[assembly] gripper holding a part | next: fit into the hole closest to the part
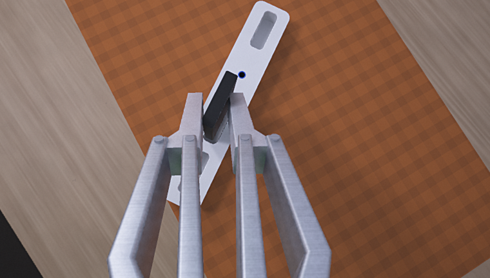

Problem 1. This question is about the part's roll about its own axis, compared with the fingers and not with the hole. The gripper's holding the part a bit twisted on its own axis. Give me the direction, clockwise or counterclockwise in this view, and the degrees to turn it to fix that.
Counterclockwise, 27°
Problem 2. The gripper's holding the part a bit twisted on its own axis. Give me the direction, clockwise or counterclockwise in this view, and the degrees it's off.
Clockwise, 27°
